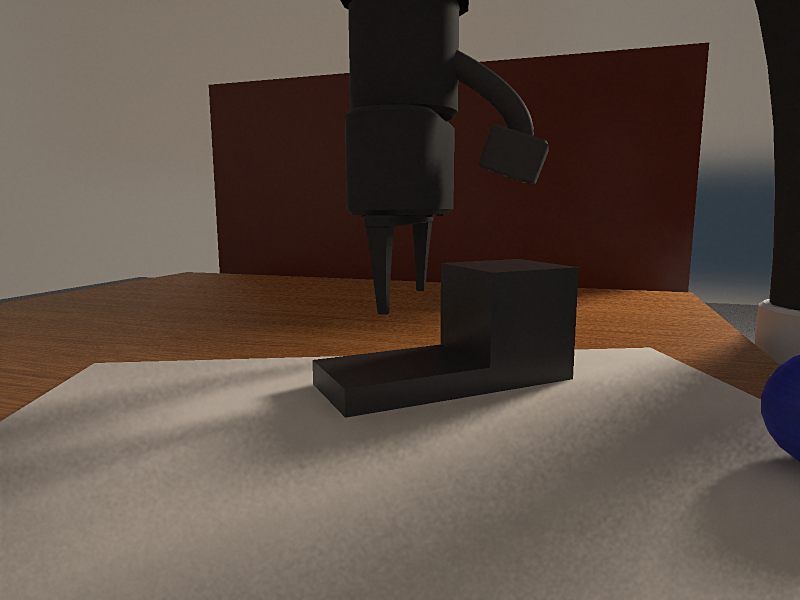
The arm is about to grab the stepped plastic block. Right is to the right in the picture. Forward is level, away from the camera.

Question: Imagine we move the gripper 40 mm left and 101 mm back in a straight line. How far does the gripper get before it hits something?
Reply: All the way
